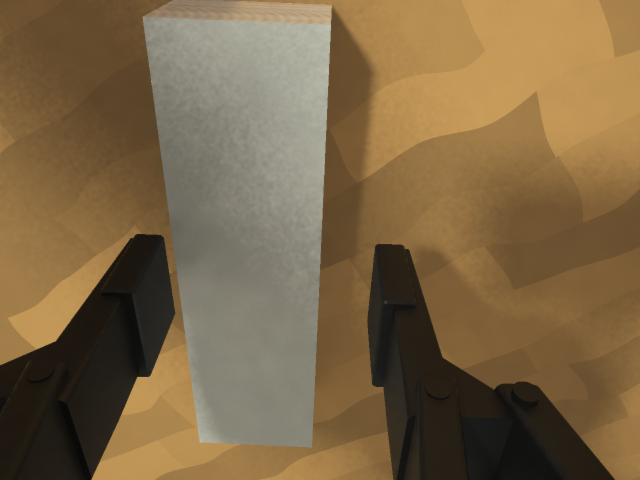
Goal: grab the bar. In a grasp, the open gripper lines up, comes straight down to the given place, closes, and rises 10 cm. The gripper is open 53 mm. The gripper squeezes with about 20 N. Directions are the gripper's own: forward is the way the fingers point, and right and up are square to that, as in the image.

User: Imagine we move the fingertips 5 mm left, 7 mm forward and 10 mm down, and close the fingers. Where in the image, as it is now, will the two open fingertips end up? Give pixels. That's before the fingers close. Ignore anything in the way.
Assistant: (164, 290) and (349, 298)

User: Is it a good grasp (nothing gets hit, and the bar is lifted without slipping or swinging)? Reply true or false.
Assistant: false
